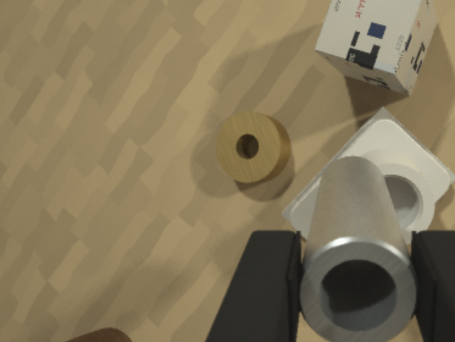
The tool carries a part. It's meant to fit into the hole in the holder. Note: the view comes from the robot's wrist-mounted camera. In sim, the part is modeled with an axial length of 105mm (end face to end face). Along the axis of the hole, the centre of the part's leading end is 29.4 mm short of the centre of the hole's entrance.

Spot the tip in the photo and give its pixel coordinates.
[352, 188]
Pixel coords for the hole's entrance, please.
[390, 206]
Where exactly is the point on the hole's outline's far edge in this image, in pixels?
[395, 233]
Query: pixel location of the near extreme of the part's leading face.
[345, 156]
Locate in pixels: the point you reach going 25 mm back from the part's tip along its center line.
[353, 204]
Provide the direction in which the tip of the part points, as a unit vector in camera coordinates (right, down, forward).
[0.03, -0.23, 0.97]
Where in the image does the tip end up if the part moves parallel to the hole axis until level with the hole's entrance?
[351, 174]
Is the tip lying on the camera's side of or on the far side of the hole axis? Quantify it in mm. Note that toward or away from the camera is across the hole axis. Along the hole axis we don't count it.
22.0 mm to the camera's side
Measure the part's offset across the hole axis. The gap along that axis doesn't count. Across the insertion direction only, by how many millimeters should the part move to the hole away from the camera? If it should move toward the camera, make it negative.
+22.0 mm
